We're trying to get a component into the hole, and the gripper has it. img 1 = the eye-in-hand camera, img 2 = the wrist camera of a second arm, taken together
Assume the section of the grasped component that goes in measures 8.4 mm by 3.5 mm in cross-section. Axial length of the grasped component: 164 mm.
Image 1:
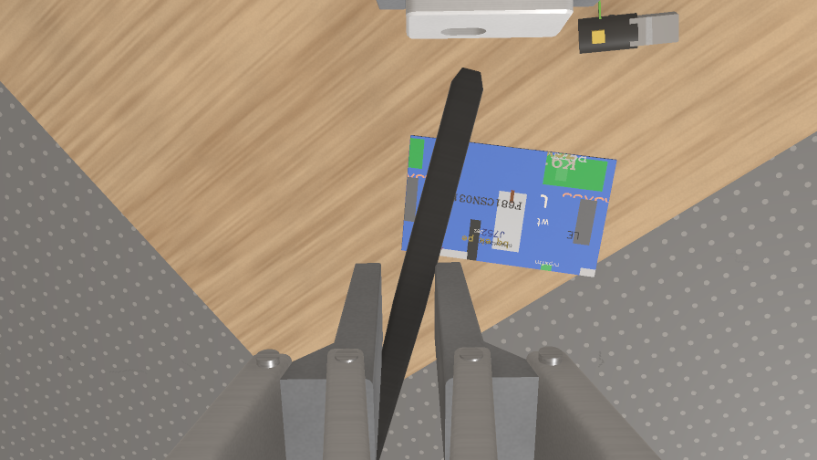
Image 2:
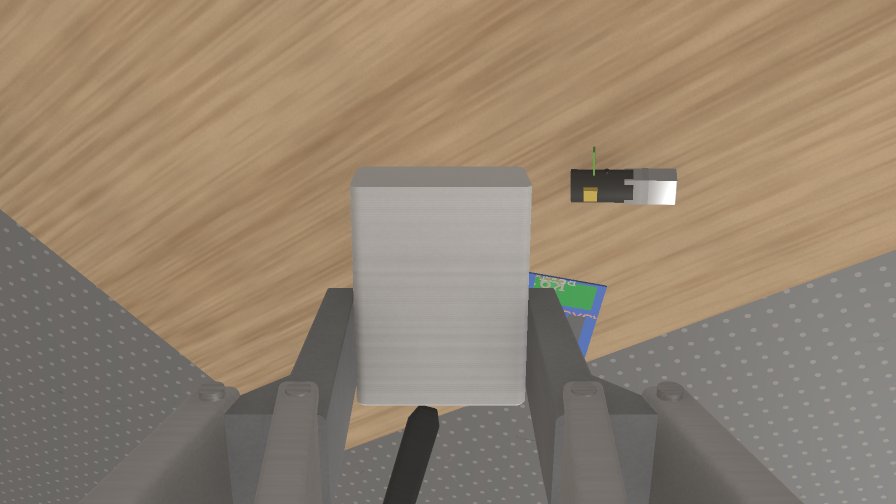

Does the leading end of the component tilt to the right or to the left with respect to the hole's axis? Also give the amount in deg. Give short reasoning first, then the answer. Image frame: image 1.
Leading end at (471, 70)
50 mm back along its center line: (420, 260)
If it were straight, that would be at (473, 267)
The difference has a component of 52.7 px to the left
At about 3.96 px/mm, that's 52.7 / 3.96 = 13.3 mm
Its rear end leans asin(13.3 / 50) = 15° that way, so its leading end points to the right
Final answer: 15° right

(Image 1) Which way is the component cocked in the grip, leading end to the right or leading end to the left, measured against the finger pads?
Right

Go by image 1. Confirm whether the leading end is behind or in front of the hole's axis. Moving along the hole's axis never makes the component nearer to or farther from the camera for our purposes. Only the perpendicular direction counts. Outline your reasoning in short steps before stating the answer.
Image 1: leading end at (471, 70), hole at (463, 31)
Image 2: leading end at (428, 408), hole at (419, 378)
Let g be the gap along the axis, d the offset away from image 1's camera, and s the offset to the right in image 1
s ≈ 1.9 mm
In image 1 it looks 9.6 mm out along the axis: 0.96 g + 0.27 d = 9.6
In image 2 it looks 7.6 mm out along the axis: 0.9 g - 0.44 d + 0.05 s = 7.6
Solving: g = 9.4 mm, d = 2.2 mm
Final answer: Behind

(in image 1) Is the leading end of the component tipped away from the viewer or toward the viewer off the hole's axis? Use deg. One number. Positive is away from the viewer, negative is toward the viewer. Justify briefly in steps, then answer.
If it were straight, the component would be seen about 77° from end-on
It's seen about 76° from end-on
Its rear end leans 77 - 76 = 1° toward the viewer, so its leading end points away from the viewer
Final answer: 1

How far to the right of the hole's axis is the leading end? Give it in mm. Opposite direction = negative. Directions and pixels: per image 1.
1.9

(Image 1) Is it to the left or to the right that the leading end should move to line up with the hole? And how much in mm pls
1.9 mm left
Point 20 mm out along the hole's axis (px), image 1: (464, 110)
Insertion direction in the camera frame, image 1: [-0.01, -1.00, 0.02]
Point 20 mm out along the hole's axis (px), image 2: (420, 449)
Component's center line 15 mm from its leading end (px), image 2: (412, 458)
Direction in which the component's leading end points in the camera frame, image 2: [0.27, -0.92, -0.28]
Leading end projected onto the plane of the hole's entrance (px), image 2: (427, 374)
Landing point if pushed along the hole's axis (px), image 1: (470, 33)
